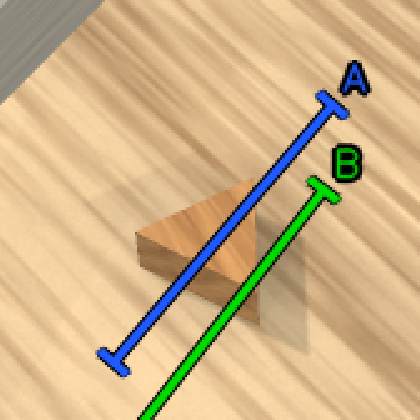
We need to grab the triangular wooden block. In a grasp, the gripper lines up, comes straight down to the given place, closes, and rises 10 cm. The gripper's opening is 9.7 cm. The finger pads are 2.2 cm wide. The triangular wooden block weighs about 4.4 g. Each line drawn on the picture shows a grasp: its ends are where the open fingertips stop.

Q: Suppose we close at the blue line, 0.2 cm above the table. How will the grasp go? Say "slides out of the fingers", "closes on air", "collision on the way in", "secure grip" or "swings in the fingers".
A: secure grip
